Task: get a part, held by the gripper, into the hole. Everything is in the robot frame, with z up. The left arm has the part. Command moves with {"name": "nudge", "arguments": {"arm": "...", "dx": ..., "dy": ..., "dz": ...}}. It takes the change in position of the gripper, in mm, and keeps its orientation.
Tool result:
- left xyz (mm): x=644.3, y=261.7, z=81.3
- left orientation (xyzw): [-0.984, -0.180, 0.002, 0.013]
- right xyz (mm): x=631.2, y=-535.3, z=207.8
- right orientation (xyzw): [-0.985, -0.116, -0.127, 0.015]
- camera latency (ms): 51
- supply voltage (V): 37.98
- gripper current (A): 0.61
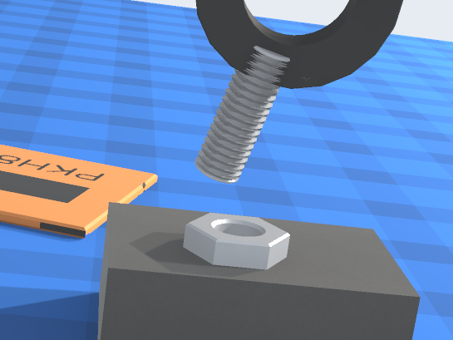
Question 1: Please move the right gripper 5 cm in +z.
{"name": "nudge", "arguments": {"arm": "right", "dx": 0.0, "dy": 0.0, "dz": 50.0}}
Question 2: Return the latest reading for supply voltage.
37.98 V
